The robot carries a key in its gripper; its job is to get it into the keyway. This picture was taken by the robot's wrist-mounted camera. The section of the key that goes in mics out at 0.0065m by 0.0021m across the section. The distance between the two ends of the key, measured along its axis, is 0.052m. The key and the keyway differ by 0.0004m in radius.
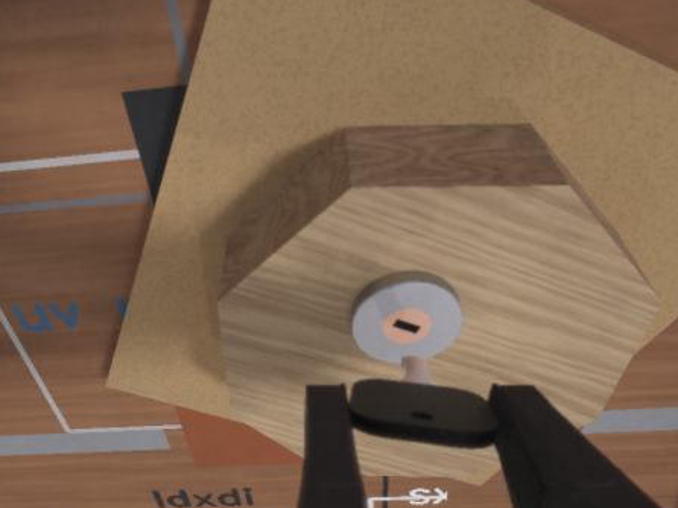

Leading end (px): [412, 360]
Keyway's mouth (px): [406, 326]
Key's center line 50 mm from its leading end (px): [421, 429]
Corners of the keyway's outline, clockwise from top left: [397, 318], [421, 326], [415, 333], [391, 326]
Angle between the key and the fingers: 27.0°
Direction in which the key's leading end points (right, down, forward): [0.20, -0.22, 0.95]
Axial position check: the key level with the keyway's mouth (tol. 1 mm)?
No
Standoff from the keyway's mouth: 11.8 mm
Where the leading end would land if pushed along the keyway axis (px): [406, 328]
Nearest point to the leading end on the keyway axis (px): [412, 358]
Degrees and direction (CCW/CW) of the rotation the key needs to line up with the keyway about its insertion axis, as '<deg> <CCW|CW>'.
20.5 CW
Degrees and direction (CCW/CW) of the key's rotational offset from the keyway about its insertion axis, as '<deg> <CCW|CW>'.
20.5 CCW
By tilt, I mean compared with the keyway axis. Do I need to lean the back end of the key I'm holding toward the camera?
No.
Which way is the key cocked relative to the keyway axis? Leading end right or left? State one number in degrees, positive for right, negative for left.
0.5
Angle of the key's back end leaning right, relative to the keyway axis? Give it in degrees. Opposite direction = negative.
-0.5
